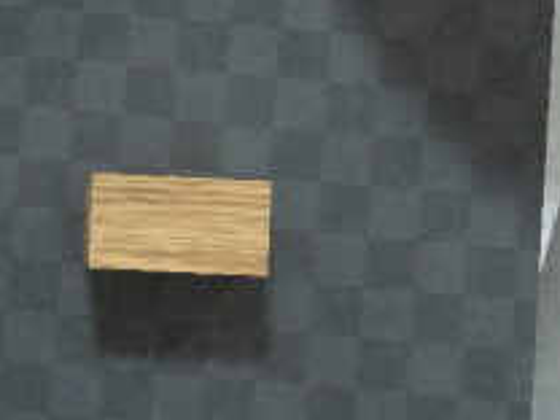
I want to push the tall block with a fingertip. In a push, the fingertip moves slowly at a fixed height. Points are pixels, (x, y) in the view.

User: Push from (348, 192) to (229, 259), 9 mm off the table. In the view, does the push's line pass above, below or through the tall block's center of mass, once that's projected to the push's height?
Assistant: Below it

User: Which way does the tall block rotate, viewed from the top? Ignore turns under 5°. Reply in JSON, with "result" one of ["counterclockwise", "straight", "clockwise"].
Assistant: {"result": "clockwise"}
